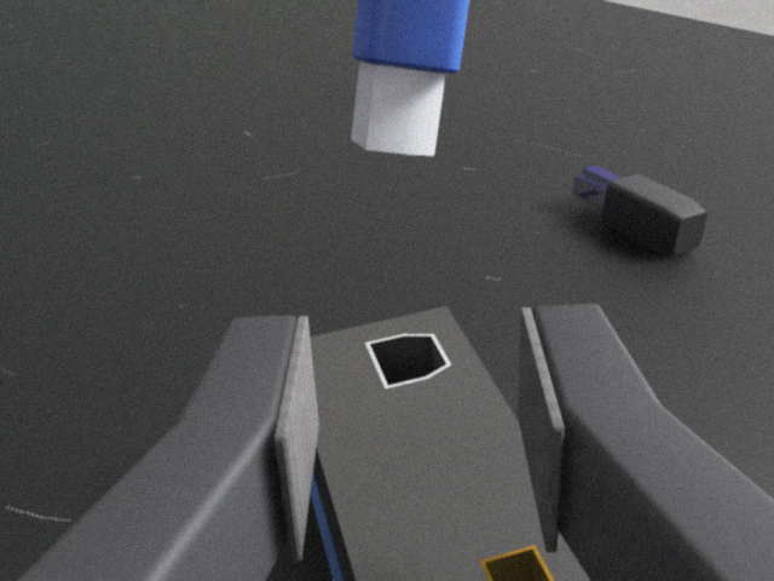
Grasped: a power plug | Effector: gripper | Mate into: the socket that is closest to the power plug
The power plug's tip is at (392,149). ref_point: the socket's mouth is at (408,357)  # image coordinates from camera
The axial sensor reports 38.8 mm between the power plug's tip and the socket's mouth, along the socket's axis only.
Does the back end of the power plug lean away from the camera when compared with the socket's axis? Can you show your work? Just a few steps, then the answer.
If it were straight, the power plug would be seen about 68° from end-on
It's seen about 84° from end-on
Its back end leans 84 - 68 = 16° away from the camera, so its tip points towards the camera
Final answer: yes
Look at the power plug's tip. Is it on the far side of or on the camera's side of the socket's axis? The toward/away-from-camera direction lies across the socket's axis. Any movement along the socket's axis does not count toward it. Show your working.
Tip at (392,149), socket at (408,357)
Gap along the axis ≈ 38.8 mm
Pushed straight in, it lands at (411,351)
Its miss has a component of 5.2 px away from the camera
Scale that way ≈ 3.28 px/mm
Offset = 5.2 / 3.28 = 1.6 mm
Final answer: far side
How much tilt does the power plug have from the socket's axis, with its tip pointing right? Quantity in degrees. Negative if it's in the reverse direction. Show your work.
Tip at (392,149)
20 mm back along its center line: (409,15)
If it were straight, that would be at (380,19)
The difference has a component of 30.4 px right
At about 6.81 px/mm, that's 30.4 / 6.81 = 4.5 mm
Its back end leans asin(4.5 / 20) = 13° that way, so its tip points left
Final answer: -13
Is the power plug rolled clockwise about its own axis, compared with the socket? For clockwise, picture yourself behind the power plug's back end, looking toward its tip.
yes
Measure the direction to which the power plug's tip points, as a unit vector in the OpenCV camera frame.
[-0.13, 0.96, 0.27]
